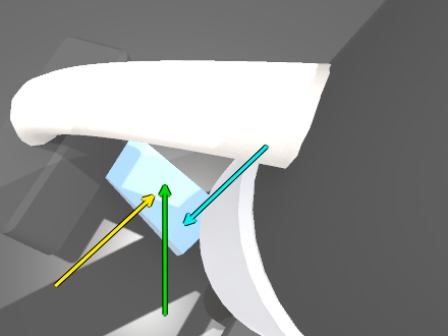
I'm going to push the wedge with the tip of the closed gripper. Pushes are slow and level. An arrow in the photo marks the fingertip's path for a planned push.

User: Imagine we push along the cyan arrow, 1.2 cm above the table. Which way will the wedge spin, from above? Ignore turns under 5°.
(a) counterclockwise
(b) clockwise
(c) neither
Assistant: b
